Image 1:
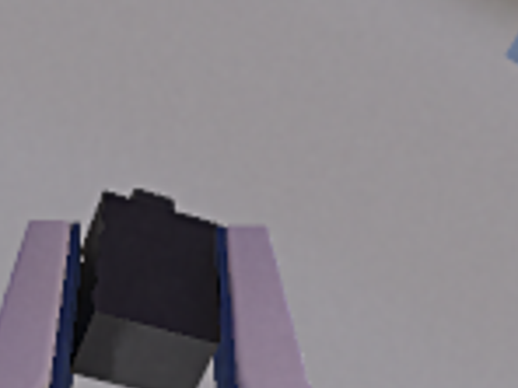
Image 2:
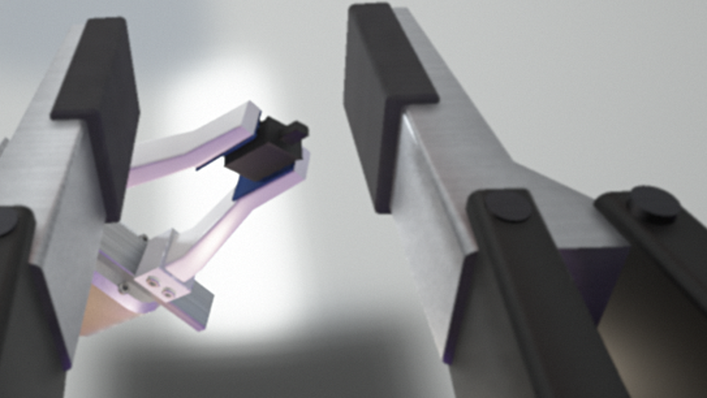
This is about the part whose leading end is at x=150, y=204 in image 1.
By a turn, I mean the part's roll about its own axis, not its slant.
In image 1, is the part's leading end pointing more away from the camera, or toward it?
away
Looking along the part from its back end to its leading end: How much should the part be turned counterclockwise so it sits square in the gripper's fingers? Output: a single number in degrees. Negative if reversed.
17.6
